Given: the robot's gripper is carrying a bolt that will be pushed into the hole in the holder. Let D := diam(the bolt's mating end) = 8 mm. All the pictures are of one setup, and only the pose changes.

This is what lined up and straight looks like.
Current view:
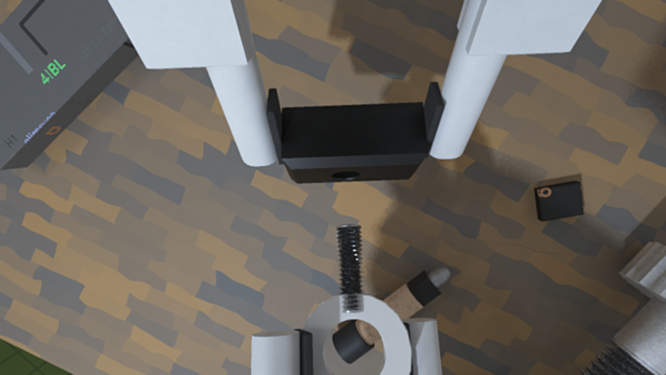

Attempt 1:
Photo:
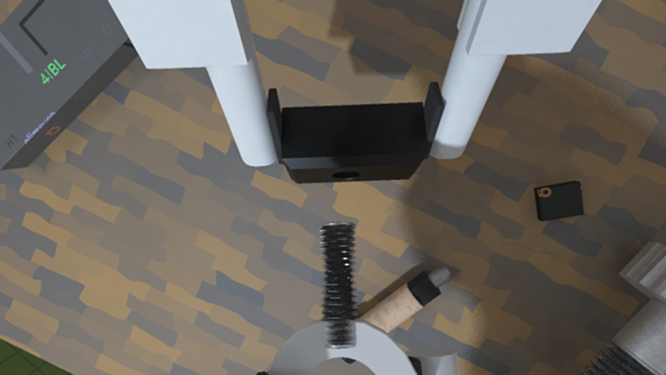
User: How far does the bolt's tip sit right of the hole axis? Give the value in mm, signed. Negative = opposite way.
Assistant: -3
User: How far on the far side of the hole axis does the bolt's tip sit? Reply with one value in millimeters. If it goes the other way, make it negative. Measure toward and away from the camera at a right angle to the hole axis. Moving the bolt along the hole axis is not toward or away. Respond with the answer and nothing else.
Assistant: -29
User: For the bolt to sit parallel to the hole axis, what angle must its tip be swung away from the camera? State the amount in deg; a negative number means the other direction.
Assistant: 1
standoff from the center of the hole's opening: 20 mm

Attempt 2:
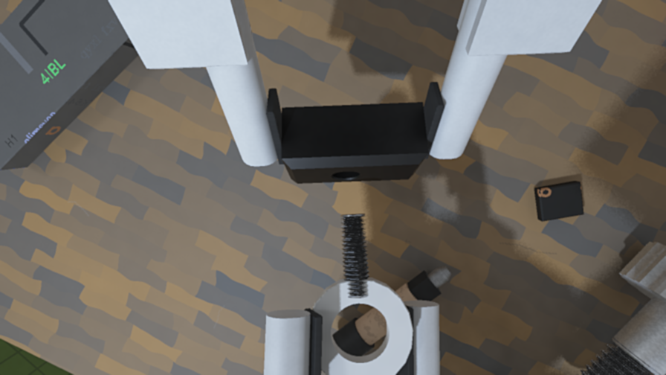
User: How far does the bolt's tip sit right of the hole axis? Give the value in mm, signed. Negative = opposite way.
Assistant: 1
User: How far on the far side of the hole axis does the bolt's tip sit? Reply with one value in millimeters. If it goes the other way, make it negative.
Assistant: 0
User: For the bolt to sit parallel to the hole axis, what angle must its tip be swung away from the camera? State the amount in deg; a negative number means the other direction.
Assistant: 11
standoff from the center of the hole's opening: 12 mm

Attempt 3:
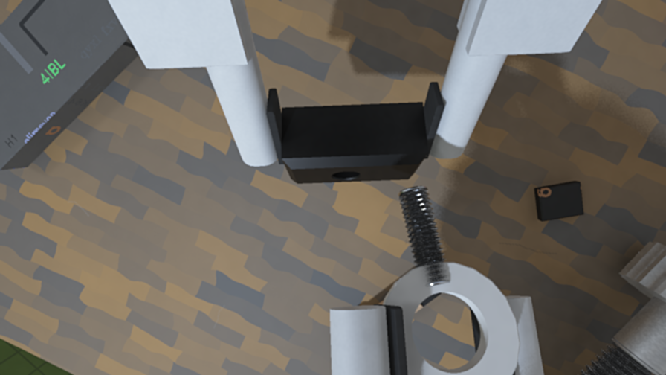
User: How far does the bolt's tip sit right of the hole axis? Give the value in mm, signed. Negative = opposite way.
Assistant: 18
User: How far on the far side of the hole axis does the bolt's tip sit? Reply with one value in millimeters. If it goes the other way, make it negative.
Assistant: -13
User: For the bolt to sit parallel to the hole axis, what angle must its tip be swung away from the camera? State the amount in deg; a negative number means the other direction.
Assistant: -3
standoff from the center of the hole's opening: 9 mm

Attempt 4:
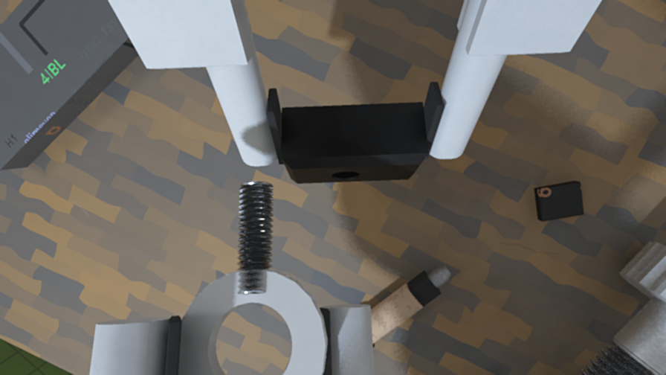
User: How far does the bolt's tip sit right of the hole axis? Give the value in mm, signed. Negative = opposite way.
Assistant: -24
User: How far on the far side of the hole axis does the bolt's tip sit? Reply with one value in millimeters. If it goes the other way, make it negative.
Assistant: -24
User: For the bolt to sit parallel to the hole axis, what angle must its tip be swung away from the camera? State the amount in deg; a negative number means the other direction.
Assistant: -1
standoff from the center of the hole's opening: 9 mm

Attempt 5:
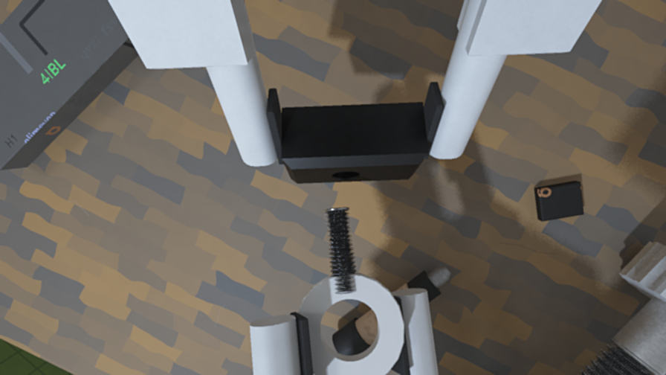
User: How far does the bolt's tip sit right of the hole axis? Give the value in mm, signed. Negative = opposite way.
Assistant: -3
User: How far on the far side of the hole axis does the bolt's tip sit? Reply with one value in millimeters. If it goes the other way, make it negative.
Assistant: -2
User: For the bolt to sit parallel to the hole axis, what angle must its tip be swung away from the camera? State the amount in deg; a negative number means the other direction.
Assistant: 8
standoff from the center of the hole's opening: 11 mm
